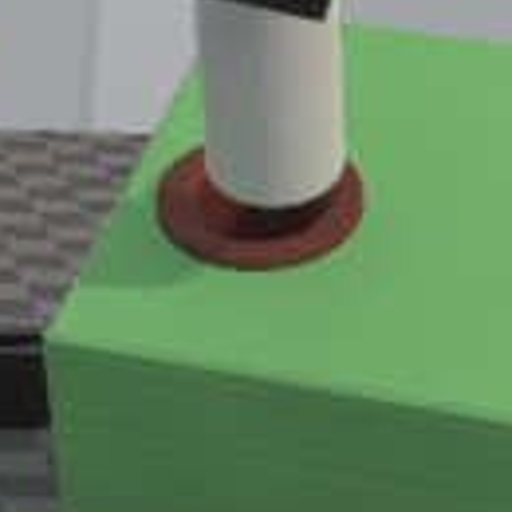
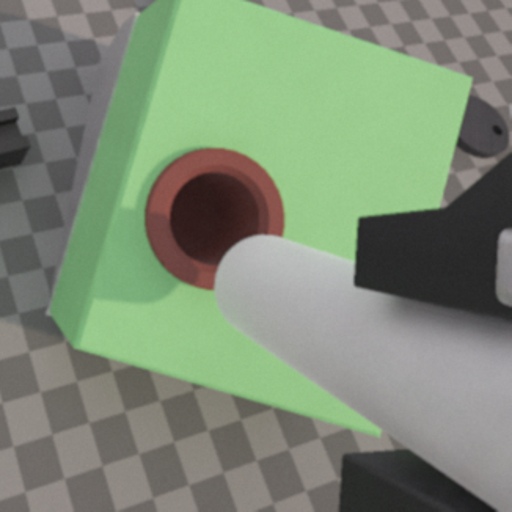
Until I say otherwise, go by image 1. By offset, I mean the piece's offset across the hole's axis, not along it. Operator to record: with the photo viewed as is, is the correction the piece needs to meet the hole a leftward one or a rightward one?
Leftward
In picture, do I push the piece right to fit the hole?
No
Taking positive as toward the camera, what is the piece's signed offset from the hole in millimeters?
+11.4 mm
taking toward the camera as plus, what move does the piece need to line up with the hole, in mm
-11.4 mm
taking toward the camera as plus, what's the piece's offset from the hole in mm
+11.4 mm
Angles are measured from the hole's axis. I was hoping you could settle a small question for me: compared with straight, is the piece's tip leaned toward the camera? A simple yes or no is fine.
No
